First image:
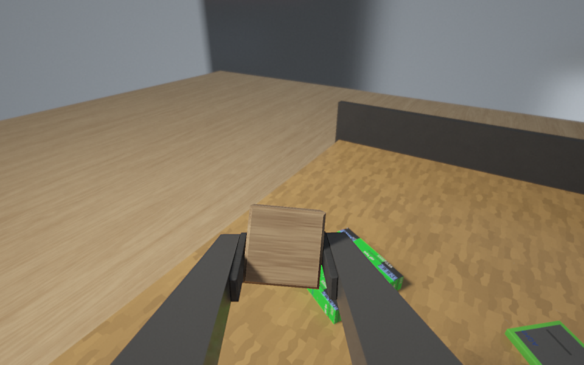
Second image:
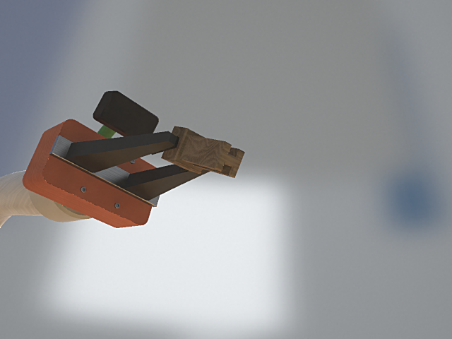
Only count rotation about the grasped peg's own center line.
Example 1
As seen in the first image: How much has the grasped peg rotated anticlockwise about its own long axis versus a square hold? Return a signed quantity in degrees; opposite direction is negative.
-6
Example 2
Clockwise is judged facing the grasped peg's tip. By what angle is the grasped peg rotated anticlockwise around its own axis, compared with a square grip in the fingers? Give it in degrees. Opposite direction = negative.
6
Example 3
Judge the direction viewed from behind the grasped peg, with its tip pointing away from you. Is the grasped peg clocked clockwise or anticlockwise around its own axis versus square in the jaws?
clockwise
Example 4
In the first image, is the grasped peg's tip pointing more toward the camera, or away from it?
away
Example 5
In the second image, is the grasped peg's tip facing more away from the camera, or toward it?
toward
